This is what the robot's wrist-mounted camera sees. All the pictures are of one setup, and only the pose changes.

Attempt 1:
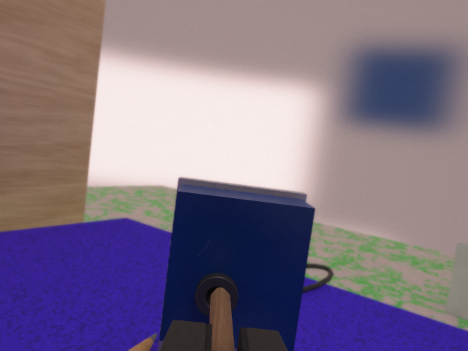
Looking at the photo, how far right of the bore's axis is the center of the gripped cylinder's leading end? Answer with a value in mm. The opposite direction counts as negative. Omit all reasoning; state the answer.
1
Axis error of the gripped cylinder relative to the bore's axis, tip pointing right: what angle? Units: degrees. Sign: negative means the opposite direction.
0
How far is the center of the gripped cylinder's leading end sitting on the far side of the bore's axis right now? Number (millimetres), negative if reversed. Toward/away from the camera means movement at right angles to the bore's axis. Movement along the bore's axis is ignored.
-6
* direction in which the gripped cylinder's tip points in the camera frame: [-0.05, -0.09, 1.00]
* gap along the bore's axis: 10 mm

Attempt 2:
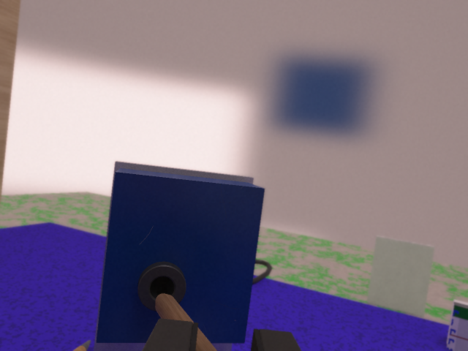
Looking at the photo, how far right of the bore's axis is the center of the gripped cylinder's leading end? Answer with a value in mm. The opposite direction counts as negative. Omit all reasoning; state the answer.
0
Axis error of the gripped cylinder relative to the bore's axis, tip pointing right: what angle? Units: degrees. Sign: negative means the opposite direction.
-13
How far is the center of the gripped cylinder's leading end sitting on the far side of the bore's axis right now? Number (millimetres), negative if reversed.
4
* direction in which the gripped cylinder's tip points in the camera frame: [-0.44, -0.05, 0.90]
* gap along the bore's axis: 1 mm

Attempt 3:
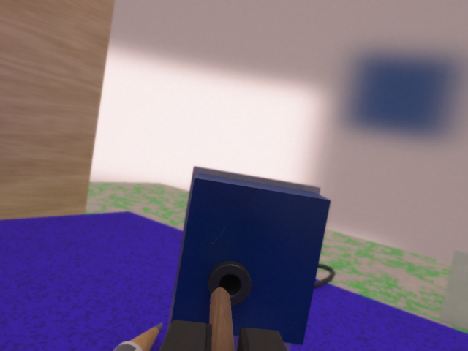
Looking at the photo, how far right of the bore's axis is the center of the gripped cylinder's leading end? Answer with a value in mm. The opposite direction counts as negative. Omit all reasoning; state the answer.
-4
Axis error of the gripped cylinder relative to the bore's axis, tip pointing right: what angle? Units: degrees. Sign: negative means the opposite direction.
0
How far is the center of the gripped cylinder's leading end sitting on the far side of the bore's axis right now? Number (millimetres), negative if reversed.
-1
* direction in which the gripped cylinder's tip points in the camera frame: [-0.05, -0.09, 1.00]
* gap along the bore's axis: 10 mm

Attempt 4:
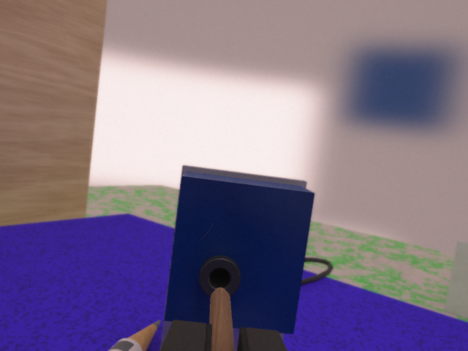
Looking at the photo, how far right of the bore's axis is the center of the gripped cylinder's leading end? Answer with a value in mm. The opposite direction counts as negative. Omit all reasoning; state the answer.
0
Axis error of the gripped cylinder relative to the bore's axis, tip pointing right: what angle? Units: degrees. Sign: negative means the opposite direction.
0
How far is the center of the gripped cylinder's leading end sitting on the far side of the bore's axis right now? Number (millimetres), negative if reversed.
0
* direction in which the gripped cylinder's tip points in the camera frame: [-0.05, -0.09, 1.00]
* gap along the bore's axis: 16 mm
